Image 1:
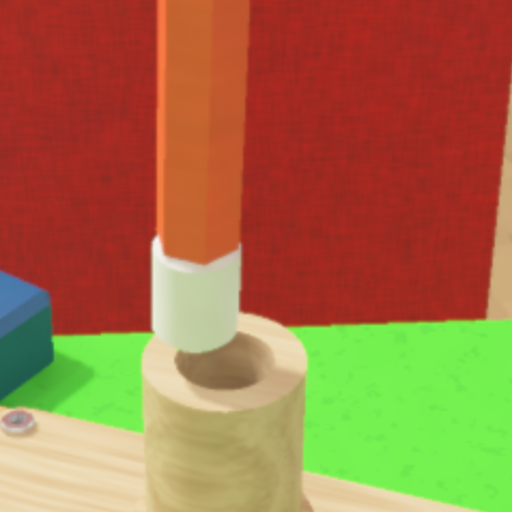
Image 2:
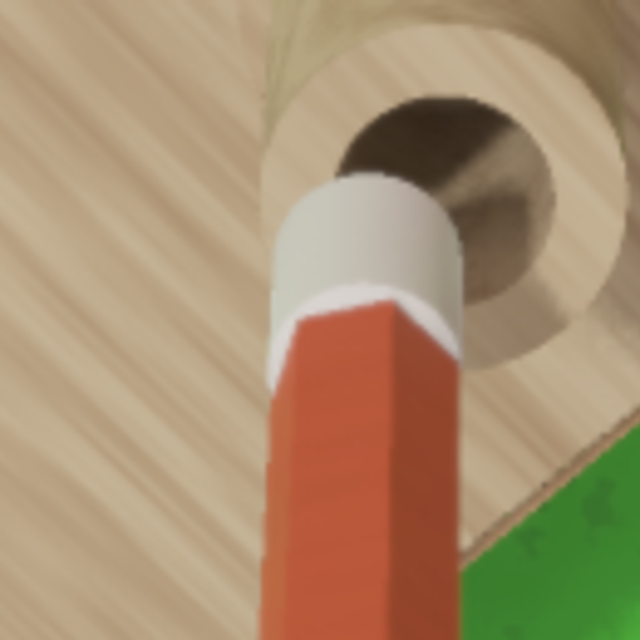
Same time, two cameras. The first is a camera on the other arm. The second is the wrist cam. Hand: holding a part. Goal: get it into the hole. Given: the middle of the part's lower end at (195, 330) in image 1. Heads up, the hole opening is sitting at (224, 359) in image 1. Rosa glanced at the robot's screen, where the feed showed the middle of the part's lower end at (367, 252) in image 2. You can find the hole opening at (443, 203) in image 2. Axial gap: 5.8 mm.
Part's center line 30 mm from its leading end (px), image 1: (200, 117)
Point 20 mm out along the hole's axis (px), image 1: (225, 221)
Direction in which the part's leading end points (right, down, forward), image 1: [-0.05, 0.85, 0.53]
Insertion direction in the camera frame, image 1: [-0.02, 0.88, 0.48]
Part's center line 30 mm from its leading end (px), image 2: (359, 556)
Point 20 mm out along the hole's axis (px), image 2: (443, 373)
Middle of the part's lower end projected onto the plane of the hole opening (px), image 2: (368, 205)
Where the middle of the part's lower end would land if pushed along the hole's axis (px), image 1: (195, 369)

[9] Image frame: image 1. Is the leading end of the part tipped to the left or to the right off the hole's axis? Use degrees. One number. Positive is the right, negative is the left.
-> -1

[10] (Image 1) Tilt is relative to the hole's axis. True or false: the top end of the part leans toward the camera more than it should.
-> True

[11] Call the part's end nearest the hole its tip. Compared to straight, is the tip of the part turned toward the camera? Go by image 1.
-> No

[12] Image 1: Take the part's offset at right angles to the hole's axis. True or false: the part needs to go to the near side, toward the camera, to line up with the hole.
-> False

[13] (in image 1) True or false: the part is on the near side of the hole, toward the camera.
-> True
